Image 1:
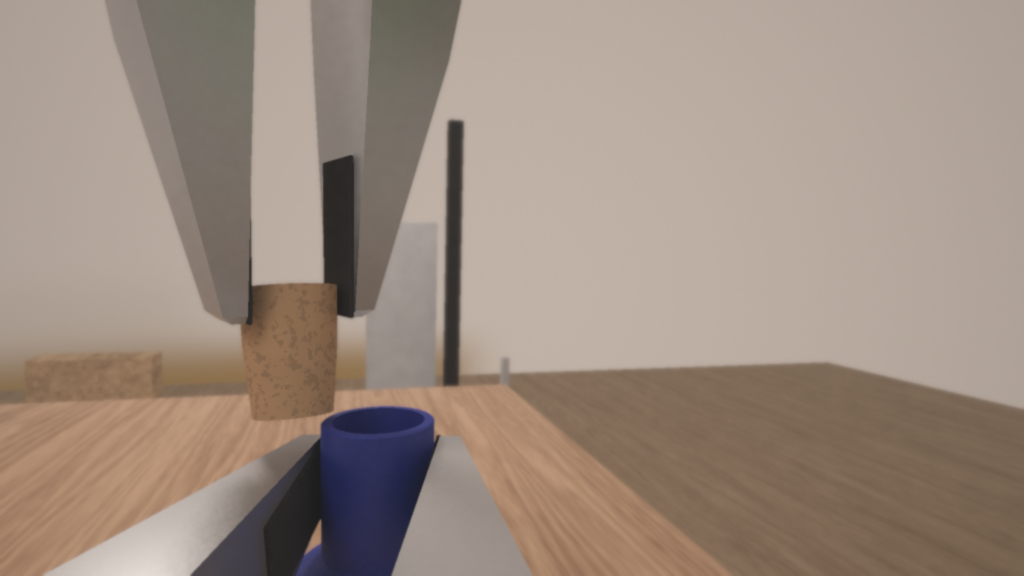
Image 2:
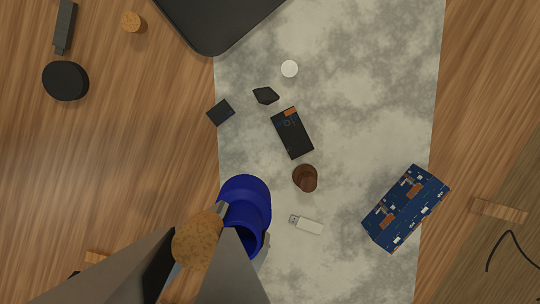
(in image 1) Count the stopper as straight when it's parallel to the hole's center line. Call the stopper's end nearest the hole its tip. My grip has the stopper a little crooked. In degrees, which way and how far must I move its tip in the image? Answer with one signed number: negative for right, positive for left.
2°

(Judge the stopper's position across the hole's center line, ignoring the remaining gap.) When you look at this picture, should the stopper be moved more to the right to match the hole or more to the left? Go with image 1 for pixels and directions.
right

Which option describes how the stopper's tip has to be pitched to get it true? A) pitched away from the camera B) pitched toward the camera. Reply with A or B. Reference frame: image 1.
A

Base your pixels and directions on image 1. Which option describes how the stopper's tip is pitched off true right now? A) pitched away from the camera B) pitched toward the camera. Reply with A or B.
B
